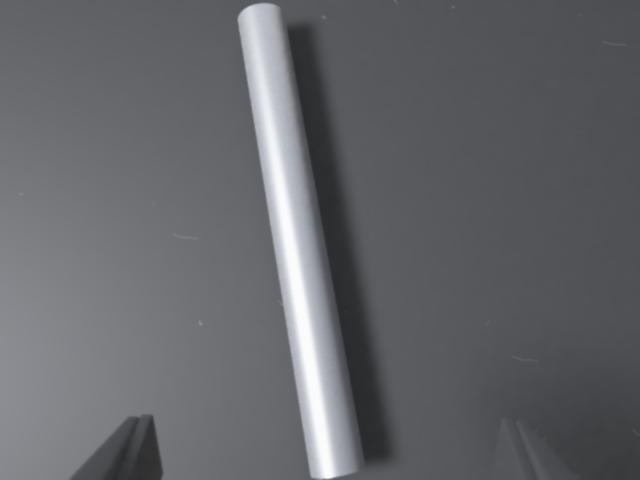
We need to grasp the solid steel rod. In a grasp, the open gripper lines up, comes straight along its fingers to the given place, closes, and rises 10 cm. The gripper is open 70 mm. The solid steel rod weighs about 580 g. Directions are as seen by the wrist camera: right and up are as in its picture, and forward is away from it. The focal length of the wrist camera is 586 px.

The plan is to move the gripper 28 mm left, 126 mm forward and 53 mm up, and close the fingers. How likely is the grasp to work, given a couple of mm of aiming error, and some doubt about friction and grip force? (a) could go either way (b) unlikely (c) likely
c
